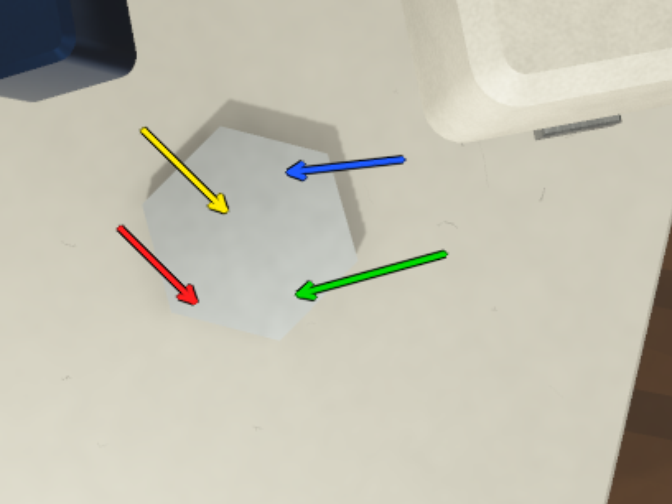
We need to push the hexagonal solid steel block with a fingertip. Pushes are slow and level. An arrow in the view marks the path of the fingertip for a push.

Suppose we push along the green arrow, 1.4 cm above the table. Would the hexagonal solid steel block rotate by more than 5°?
Yes.
